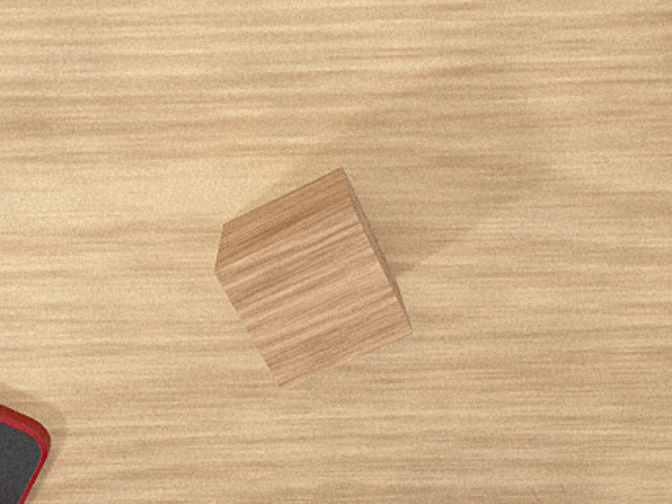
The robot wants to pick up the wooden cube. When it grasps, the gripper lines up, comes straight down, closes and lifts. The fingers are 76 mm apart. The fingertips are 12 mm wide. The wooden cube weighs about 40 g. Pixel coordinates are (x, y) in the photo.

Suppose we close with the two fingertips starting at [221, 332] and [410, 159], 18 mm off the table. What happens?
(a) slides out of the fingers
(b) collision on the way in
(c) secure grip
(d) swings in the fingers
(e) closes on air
c
